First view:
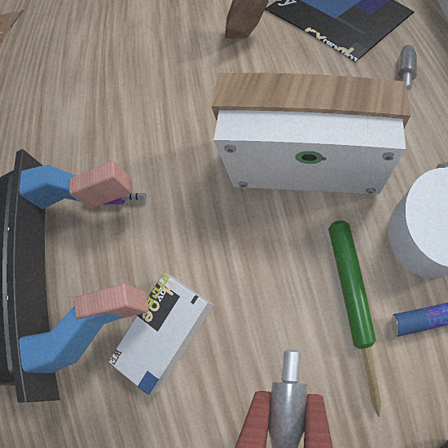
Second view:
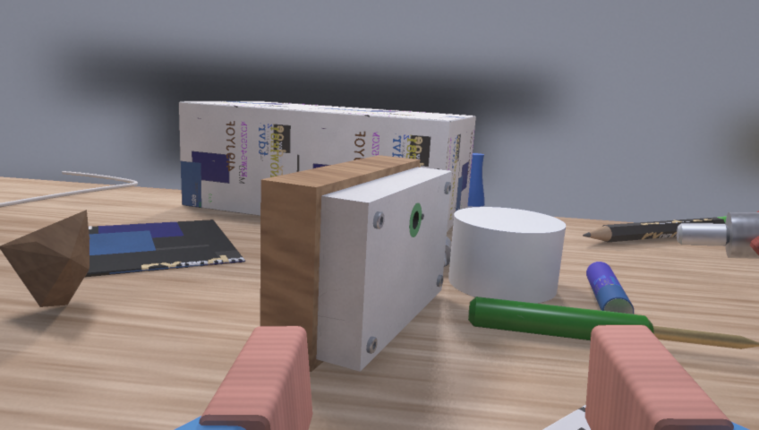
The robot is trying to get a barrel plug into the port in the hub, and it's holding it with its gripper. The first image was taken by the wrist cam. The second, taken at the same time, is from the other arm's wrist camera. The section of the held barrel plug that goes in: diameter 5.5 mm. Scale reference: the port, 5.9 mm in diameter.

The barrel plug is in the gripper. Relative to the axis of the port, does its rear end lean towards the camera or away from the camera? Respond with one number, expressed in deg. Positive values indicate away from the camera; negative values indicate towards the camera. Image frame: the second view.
-2

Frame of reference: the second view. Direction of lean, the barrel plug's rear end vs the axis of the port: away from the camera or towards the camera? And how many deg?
2° towards

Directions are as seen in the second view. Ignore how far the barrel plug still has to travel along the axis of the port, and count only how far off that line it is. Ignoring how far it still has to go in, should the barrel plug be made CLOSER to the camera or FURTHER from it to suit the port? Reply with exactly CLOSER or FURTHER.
FURTHER

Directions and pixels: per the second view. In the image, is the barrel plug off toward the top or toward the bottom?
Top
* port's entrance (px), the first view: (309, 157)
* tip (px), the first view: (292, 349)
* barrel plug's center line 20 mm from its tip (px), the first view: (287, 410)
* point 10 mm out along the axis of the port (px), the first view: (308, 180)
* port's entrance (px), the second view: (415, 220)
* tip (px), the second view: (677, 234)
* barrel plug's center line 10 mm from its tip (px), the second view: (723, 235)
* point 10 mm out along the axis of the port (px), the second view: (446, 224)
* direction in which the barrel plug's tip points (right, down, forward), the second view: [-0.91, -0.01, 0.42]
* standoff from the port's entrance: 72 mm
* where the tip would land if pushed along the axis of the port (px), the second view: (414, 198)
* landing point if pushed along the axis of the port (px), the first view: (304, 148)

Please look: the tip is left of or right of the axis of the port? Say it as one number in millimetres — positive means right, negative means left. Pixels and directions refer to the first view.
-2

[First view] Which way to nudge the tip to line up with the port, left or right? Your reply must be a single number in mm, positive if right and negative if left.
+2

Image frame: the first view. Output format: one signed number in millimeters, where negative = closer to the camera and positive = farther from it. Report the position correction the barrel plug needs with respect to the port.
7
